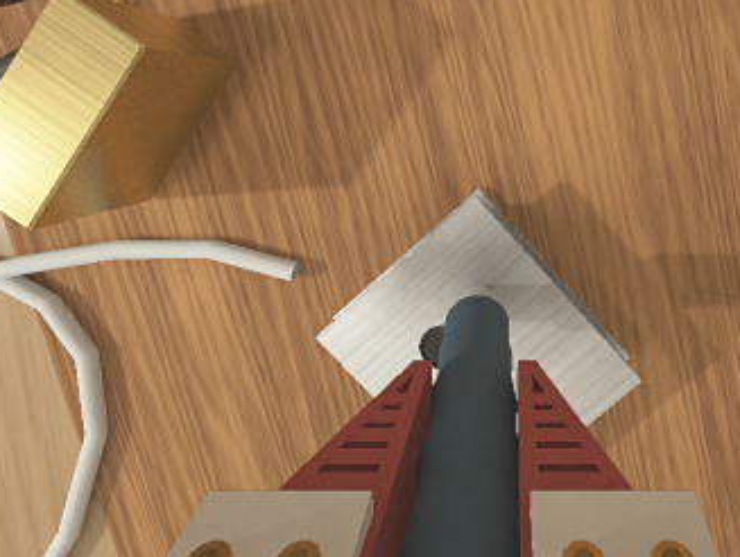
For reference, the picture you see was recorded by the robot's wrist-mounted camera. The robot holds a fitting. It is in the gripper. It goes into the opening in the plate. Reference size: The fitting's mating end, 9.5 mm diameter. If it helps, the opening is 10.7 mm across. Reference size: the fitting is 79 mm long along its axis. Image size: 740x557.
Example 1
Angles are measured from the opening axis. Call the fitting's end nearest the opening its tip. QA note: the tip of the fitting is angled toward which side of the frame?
Left

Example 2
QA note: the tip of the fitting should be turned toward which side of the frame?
Right

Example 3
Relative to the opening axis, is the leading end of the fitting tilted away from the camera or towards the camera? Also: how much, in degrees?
towards, 1°

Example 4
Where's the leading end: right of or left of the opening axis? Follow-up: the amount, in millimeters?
right, 6.2 mm

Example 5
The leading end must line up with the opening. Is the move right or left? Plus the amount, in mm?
left, 6.2 mm

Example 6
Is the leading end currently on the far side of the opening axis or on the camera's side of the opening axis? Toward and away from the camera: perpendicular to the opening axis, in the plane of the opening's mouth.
camera's side

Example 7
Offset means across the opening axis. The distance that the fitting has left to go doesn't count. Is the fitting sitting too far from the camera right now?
No

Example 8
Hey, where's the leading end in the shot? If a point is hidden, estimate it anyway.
x=478, y=304

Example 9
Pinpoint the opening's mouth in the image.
x=442, y=347

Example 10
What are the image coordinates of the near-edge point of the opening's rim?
x=447, y=327

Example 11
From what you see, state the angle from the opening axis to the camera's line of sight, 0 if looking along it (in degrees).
27°

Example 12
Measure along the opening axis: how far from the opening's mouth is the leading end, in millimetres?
0.6 mm

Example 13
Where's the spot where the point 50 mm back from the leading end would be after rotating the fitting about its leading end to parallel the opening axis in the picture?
x=455, y=430

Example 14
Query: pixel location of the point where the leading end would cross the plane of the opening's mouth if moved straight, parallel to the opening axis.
x=478, y=303
